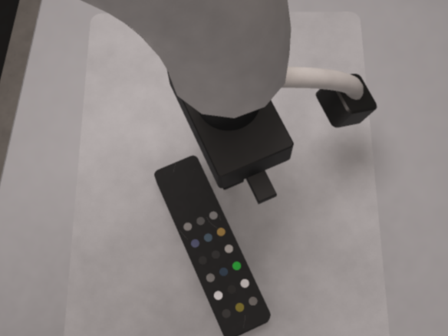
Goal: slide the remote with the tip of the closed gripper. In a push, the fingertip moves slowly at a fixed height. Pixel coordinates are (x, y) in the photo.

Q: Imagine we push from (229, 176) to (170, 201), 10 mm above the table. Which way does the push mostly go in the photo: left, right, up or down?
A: left

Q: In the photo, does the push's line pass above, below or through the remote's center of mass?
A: Above it

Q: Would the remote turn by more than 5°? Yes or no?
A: Yes
